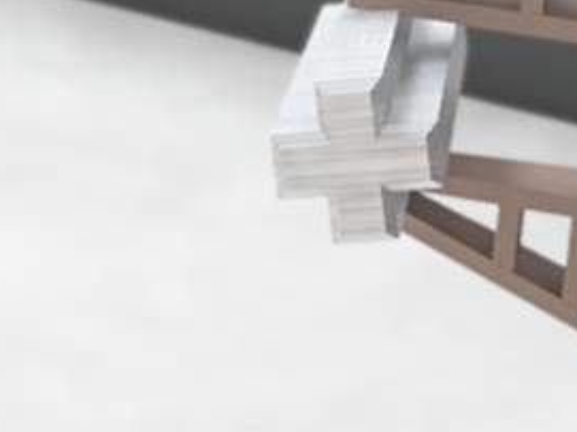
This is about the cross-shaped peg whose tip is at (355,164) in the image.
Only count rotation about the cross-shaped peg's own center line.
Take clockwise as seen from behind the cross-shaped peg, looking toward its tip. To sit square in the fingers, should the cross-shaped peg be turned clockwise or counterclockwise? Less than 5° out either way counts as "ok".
counterclockwise

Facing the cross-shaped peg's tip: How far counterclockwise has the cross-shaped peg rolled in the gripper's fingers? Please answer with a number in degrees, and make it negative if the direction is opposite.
12
